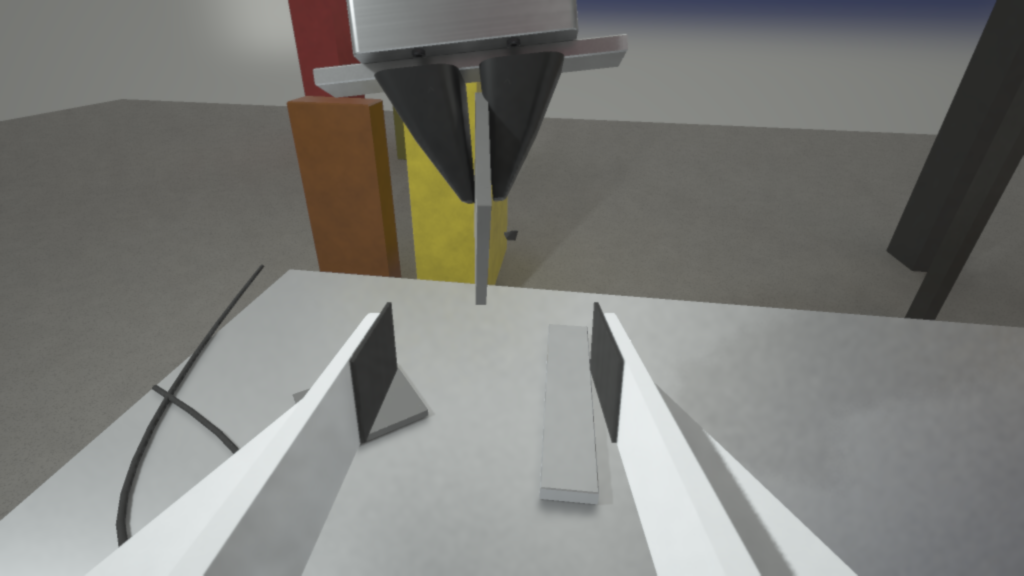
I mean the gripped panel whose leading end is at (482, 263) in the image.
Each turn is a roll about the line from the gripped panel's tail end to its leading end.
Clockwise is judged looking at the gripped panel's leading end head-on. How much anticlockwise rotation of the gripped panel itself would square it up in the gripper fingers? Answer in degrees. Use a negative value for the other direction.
+9
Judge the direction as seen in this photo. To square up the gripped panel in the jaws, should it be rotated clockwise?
no
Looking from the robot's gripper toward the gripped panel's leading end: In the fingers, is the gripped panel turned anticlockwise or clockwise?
anticlockwise
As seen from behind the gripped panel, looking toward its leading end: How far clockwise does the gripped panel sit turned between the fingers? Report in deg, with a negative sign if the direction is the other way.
-9
